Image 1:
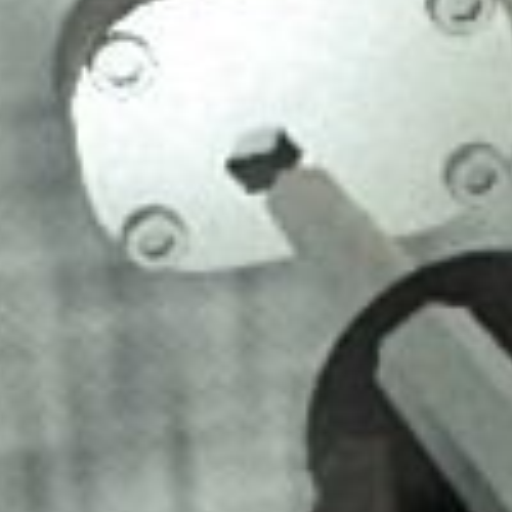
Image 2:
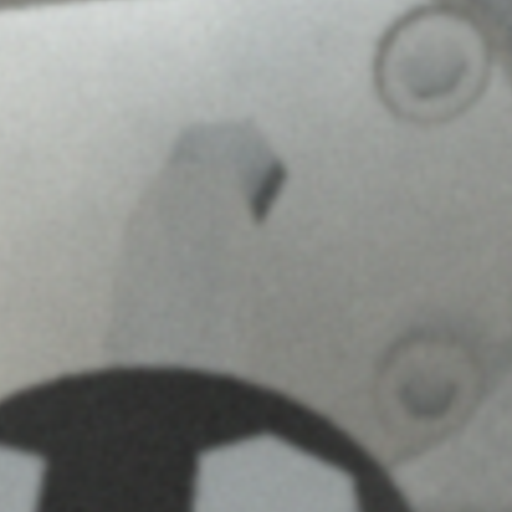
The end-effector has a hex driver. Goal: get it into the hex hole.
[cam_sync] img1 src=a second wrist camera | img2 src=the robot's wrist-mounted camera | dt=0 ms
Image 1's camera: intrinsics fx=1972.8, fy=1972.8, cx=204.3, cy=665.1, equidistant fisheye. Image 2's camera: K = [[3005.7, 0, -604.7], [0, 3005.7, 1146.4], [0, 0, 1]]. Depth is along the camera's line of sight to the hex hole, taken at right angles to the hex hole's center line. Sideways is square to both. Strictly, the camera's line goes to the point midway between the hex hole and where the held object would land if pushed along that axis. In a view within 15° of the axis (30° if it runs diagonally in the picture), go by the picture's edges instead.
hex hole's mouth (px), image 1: (264, 160)
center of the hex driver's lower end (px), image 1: (300, 198)
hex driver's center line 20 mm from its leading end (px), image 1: (369, 282)
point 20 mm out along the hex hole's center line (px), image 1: (314, 271)
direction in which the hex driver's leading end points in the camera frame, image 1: [-0.20, -0.50, 0.84]
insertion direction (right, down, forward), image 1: [-0.16, -0.62, 0.77]
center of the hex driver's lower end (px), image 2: (192, 218)
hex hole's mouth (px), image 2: (219, 181)
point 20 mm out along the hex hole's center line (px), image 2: (228, 271)
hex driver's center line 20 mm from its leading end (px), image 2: (170, 381)
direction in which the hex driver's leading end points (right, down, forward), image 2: [0.25, -0.59, 0.77]
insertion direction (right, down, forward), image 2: [0.21, -0.47, 0.85]
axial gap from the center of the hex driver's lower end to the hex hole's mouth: 0.81 cm
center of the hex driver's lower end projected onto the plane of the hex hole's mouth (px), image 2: (189, 184)
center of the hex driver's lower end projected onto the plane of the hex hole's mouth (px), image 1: (280, 157)

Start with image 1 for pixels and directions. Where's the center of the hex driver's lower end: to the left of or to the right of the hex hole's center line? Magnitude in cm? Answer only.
right, 0.14 cm

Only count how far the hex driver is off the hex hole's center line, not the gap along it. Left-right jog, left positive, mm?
1.4 mm

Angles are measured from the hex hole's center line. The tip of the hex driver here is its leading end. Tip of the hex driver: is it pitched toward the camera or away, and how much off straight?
Away, 7°

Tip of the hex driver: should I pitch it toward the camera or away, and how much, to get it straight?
Toward, 7°

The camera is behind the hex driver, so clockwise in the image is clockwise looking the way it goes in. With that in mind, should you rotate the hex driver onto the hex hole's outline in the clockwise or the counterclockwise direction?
Rotate it in the counterclockwise direction.

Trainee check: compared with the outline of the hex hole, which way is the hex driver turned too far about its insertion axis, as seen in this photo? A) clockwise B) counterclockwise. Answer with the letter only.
A

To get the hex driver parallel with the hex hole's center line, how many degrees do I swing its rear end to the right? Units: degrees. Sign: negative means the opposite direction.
-5

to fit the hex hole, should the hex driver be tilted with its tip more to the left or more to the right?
right

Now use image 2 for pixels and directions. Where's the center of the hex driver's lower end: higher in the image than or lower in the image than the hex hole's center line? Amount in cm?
lower, 0.02 cm
